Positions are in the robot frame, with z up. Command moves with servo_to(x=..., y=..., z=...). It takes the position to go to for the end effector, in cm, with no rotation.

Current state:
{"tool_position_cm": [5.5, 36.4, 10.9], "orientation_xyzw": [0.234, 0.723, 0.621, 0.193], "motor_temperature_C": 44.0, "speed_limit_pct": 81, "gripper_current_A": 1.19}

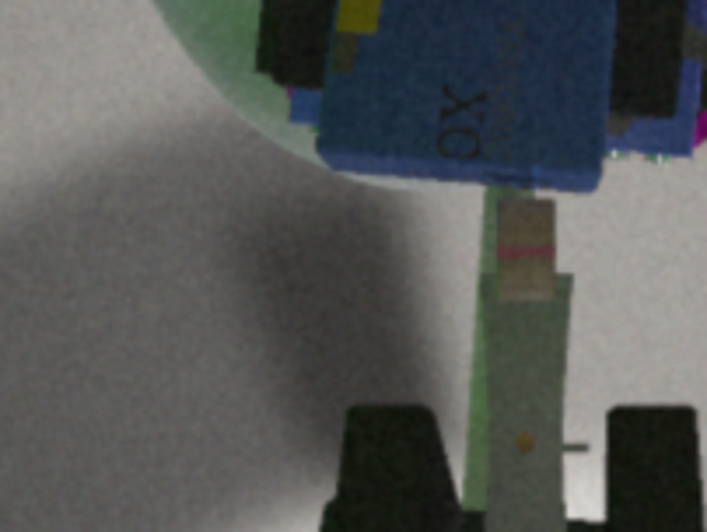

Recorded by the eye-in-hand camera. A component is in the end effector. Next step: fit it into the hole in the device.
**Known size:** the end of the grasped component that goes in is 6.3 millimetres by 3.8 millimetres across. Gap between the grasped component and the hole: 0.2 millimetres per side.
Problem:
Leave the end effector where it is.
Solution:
servo_to(x=5.5, y=36.4, z=10.9)
